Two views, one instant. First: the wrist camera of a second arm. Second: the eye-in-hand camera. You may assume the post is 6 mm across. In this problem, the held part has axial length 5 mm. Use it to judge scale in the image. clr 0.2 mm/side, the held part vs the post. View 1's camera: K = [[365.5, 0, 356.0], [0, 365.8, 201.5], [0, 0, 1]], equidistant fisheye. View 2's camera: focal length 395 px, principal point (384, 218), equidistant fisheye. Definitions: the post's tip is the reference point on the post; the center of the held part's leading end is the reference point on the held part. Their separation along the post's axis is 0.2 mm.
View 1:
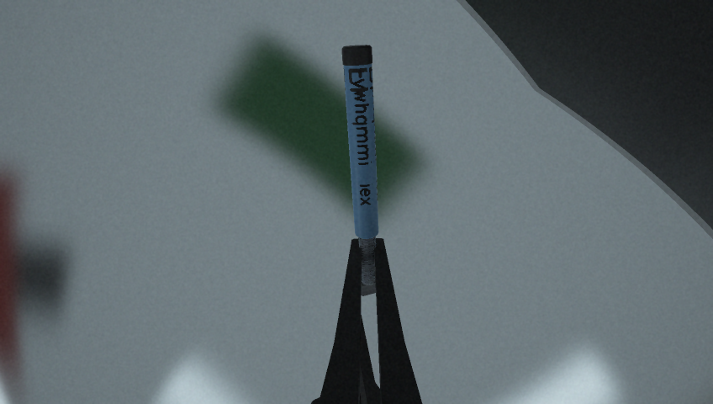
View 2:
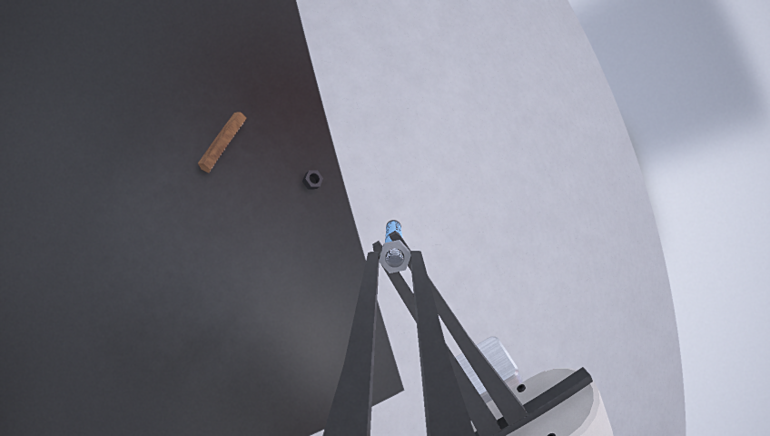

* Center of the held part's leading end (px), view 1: (365, 276)
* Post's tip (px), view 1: (369, 280)
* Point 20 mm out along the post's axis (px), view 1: (371, 318)
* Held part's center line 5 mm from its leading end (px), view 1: (365, 286)
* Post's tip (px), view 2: (394, 263)
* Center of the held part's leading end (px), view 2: (394, 254)
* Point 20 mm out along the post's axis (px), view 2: (395, 279)
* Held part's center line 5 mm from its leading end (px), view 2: (394, 258)
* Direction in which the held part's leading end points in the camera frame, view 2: [0.01, -0.13, 0.99]
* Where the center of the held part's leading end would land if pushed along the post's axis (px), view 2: (394, 254)
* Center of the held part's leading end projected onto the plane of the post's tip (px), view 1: (365, 276)

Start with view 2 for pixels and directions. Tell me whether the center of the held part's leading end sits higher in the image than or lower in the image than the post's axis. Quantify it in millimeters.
Higher, 3.0 mm

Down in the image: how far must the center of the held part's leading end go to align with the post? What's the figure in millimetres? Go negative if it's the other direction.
3.0
